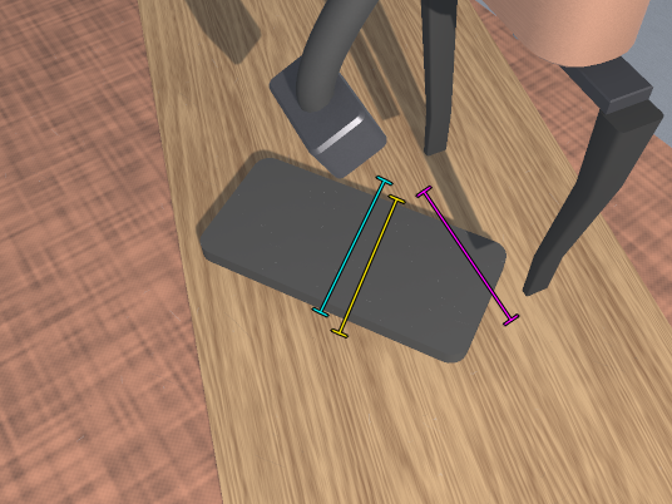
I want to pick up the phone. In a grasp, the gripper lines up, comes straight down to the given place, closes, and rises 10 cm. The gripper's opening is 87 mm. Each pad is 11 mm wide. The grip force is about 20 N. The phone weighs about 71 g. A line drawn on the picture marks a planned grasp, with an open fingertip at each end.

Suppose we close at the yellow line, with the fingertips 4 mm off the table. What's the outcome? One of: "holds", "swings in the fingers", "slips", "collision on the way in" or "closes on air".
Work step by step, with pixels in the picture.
Open fingertips: [339, 333] and [396, 199]
Way in: clear.
The fingers overlap it by 5 mm from their tips.
Width at the pads: 70 mm
Once gripped, the pads press on it about 5° from head-on.
Weight: about 71 g
Center of mass: [352, 251], 11 mm horizontally from the middle of where it's gripped
The pads can hold that.
Answer: holds
